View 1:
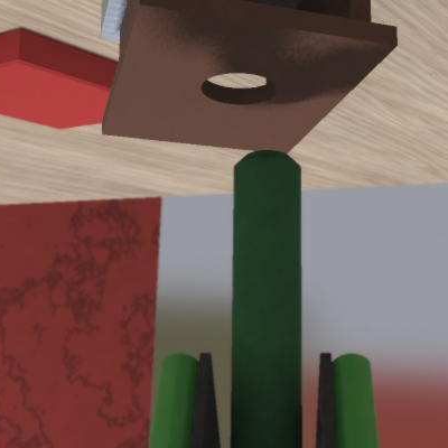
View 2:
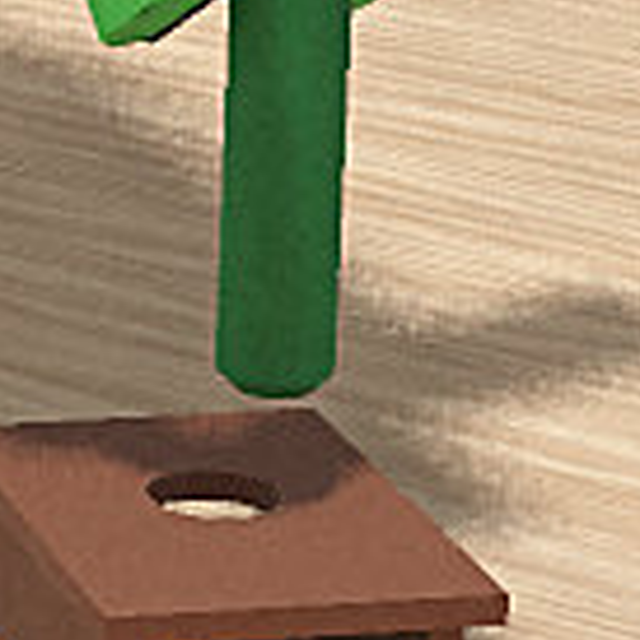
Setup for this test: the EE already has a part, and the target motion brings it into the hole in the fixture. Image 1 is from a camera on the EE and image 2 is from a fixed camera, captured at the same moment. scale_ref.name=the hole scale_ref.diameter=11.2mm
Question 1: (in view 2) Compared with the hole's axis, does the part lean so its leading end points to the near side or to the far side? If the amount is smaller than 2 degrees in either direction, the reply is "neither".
neither
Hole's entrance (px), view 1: (239,89)
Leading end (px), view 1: (267,157)
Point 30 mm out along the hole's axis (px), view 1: (237,293)
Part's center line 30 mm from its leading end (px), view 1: (266,364)
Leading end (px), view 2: (273,386)
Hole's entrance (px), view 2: (213,493)
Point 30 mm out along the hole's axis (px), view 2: (227,153)
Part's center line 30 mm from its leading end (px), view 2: (288,41)
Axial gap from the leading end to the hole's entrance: 0.96 cm
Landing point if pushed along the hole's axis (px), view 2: (269,494)
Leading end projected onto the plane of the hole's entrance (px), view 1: (267,95)
